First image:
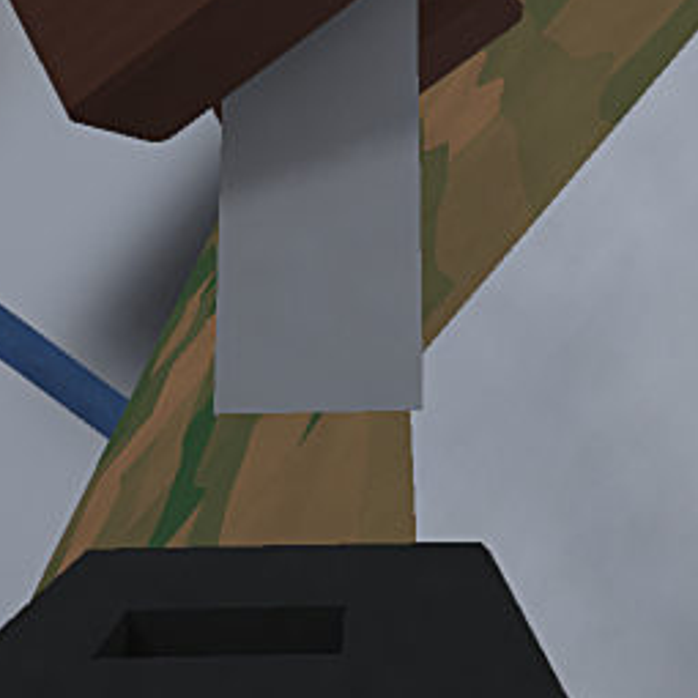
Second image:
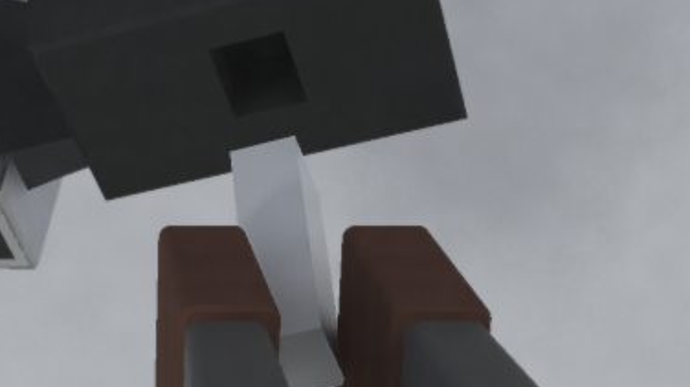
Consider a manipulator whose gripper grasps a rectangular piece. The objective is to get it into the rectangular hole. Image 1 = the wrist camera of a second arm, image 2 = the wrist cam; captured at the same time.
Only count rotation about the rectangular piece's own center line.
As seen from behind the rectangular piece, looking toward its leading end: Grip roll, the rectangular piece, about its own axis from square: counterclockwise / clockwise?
counterclockwise
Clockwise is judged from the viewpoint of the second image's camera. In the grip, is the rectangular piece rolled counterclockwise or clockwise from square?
counterclockwise
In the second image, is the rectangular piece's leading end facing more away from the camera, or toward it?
away
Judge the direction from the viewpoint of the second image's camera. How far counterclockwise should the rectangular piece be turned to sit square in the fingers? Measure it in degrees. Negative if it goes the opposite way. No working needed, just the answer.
-22
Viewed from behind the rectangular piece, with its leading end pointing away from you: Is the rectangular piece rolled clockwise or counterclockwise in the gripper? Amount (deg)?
counterclockwise, 22°
